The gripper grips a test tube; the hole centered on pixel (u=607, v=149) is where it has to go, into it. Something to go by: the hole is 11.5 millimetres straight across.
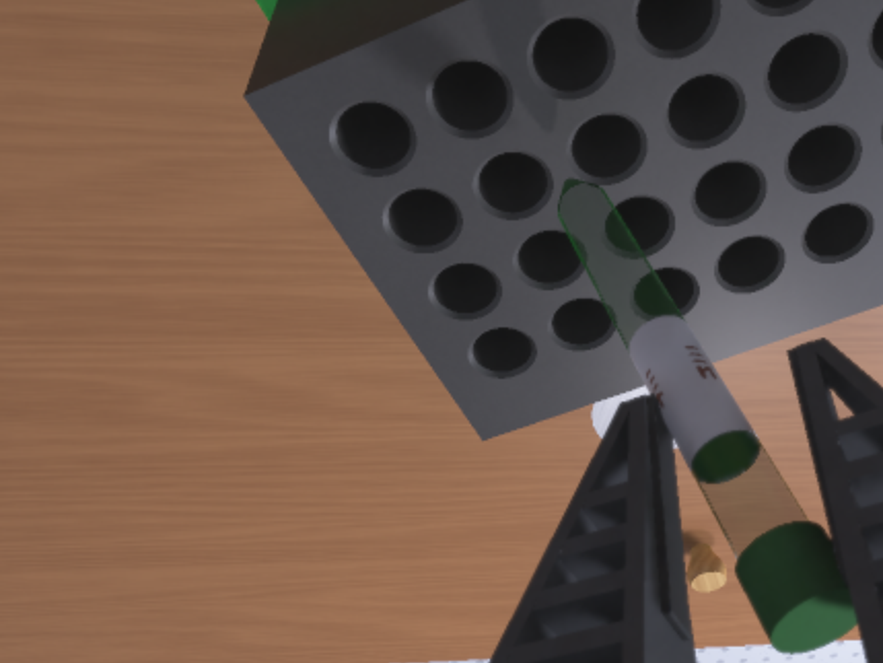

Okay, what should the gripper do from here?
Swing the test tube's back end 10° left, pivoting on its tip. Move the test tube 7 mm right. Then guide it straight in.

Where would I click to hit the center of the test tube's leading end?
(569, 183)

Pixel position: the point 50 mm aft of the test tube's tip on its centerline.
(685, 387)

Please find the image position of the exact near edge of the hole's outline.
(600, 117)

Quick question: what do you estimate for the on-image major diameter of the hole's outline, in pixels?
71 px

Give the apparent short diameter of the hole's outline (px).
62 px

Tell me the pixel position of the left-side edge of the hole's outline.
(572, 157)

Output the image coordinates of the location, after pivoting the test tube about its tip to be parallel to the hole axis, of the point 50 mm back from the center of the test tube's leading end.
(612, 406)

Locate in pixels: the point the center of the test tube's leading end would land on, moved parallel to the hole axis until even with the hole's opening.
(566, 164)
